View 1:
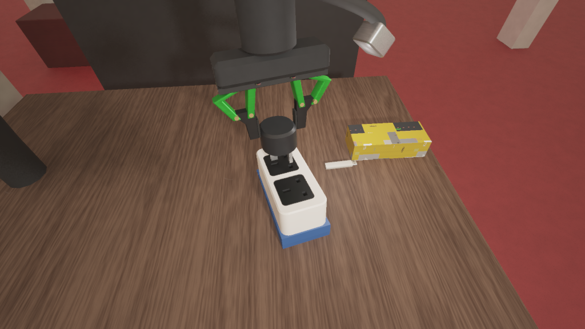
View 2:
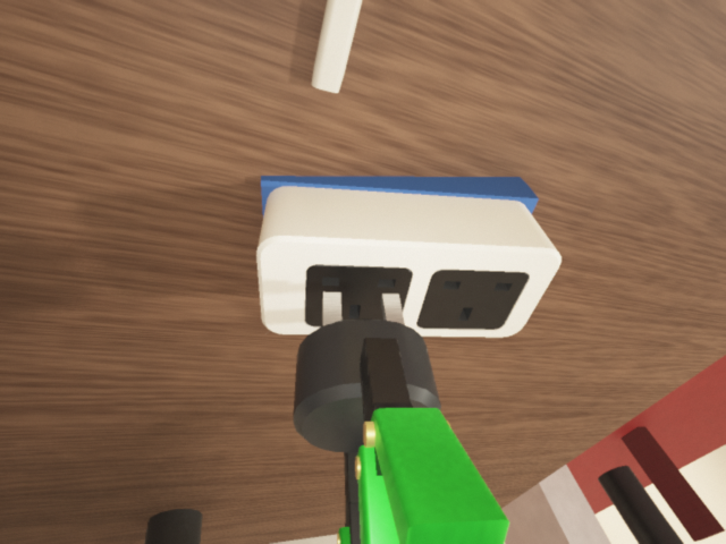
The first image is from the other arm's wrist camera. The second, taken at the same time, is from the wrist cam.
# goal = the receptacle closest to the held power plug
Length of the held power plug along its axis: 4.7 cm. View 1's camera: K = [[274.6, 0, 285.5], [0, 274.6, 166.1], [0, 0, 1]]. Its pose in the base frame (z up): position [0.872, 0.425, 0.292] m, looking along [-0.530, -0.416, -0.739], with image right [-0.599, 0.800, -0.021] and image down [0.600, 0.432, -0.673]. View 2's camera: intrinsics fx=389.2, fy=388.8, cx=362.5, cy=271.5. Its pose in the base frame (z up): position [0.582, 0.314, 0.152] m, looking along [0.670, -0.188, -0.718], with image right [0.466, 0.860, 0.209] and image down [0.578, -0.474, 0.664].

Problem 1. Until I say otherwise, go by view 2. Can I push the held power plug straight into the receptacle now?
Yes. It's lined up and straight, so slide it straight in.
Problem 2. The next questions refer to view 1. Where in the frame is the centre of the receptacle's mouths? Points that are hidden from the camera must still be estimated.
(280, 162)
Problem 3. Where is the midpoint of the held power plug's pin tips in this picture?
(280, 157)
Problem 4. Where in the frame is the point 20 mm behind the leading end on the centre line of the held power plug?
(278, 144)
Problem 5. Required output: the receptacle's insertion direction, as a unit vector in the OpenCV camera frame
[0.06, 0.76, 0.65]
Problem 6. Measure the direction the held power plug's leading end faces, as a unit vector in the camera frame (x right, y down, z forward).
[0.06, 0.76, 0.65]
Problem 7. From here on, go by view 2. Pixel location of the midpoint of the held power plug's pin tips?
(358, 313)
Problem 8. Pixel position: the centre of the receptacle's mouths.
(356, 299)
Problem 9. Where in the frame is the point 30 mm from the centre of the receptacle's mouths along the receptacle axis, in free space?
(362, 361)
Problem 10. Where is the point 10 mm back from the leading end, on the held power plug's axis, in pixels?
(359, 333)
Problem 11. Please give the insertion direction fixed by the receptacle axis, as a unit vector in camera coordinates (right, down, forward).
[-0.08, -0.67, 0.74]
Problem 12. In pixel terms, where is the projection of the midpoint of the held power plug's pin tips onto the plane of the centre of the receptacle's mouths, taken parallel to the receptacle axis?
(356, 299)
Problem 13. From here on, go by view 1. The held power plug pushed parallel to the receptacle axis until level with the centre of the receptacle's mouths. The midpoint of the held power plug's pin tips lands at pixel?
(280, 162)
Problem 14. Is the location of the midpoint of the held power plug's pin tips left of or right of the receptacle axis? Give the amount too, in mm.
0.1 mm right
